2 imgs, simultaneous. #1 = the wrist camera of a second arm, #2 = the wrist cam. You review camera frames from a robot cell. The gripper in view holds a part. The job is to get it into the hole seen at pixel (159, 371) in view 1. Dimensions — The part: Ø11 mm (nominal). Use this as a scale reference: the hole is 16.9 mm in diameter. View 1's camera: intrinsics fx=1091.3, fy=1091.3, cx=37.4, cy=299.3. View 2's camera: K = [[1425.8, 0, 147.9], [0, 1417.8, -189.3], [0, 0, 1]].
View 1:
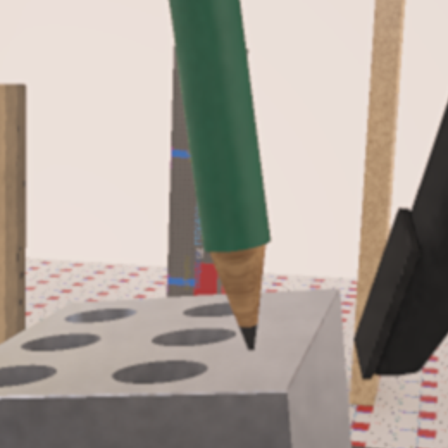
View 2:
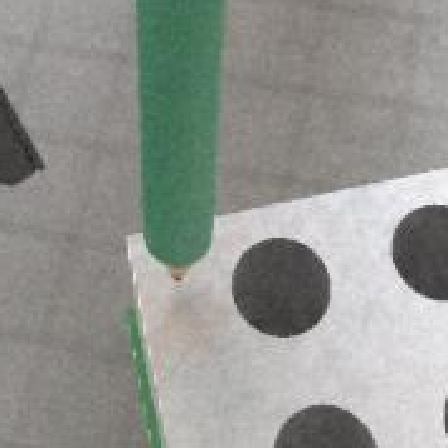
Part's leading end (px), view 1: (251, 349)
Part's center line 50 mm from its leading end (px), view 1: (210, 44)
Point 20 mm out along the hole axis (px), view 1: (148, 258)
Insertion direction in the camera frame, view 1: [0.11, 0.98, 0.15]
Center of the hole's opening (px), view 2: (281, 286)
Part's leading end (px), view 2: (177, 278)
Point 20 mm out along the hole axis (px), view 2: (286, 245)
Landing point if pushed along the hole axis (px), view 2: (178, 286)
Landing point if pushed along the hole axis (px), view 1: (253, 374)
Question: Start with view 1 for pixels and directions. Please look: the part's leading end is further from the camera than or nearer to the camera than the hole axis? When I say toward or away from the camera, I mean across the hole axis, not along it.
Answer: Nearer
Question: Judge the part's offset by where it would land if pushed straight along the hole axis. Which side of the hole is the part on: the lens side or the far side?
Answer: the lens side
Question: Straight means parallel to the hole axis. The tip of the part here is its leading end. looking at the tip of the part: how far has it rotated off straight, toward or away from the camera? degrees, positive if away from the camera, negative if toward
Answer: +3°
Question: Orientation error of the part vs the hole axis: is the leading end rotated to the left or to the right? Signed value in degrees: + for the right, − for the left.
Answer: 3
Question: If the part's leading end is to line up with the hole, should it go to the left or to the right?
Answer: Left
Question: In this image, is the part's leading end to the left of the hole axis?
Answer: No
